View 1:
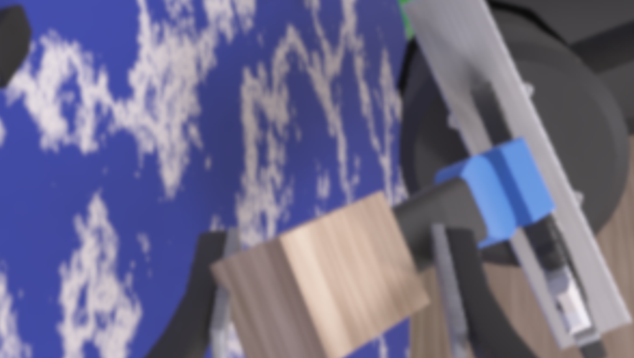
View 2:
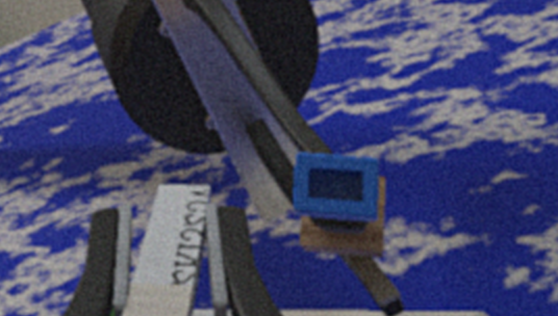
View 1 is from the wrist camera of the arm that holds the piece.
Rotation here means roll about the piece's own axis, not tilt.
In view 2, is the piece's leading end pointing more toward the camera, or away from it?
toward
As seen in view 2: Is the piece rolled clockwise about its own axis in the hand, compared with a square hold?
yes
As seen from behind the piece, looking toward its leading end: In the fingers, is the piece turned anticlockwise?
yes
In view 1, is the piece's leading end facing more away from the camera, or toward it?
away
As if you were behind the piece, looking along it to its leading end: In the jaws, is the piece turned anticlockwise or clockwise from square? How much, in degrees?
anticlockwise, 28.5 deg
